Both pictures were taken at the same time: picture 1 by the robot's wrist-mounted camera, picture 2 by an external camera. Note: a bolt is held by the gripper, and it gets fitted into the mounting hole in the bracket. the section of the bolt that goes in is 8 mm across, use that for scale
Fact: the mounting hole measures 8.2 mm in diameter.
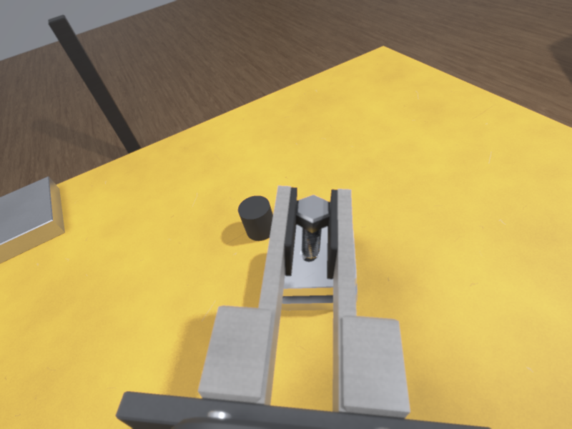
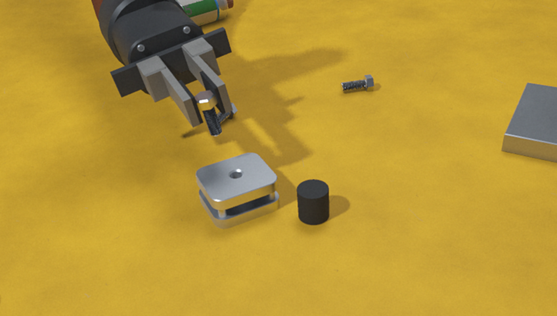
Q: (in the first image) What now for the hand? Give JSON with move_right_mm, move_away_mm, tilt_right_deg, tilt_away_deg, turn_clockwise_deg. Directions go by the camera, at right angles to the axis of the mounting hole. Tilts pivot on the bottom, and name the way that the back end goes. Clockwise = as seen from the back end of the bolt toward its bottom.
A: {"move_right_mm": -0.8, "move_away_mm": 16.4, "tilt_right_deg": -9, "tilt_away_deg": 2, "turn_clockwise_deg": 0}

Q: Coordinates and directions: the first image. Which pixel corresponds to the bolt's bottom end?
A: (310,251)

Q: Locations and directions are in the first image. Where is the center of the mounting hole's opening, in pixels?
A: (309,254)

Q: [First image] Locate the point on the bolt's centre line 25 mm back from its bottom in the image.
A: (312,211)

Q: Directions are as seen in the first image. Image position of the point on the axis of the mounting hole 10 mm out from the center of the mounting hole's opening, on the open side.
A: (306,242)

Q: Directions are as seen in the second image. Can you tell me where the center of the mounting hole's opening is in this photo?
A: (236,174)

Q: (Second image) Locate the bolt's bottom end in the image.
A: (216,132)

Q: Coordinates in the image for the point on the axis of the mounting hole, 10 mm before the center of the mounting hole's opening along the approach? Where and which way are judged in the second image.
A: (234,161)

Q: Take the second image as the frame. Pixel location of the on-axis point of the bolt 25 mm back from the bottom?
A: (204,99)

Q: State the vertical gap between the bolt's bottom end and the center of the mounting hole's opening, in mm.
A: 23.8 mm

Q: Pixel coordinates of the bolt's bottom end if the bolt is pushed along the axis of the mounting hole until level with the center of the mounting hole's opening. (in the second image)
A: (221,163)

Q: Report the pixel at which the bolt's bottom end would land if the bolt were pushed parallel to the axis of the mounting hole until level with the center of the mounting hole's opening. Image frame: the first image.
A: (316,280)

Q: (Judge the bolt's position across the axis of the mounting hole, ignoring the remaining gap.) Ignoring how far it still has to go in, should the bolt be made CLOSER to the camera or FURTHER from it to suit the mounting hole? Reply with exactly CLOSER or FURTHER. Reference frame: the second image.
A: CLOSER

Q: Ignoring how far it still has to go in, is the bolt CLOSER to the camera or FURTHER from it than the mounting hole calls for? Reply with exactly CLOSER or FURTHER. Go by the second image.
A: FURTHER
